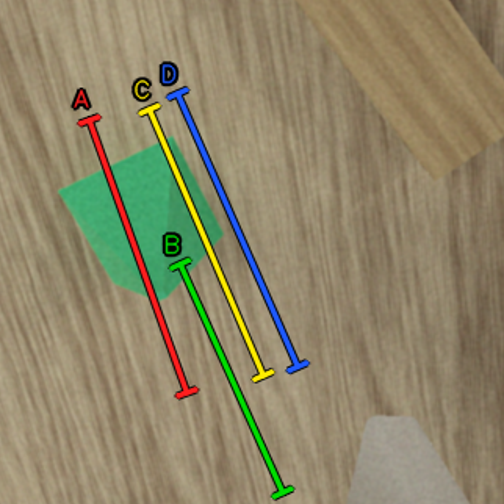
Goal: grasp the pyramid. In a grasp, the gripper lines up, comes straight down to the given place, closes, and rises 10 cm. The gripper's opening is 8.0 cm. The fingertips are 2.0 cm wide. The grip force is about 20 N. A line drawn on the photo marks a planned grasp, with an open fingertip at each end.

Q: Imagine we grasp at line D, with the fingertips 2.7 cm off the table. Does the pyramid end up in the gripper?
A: No.
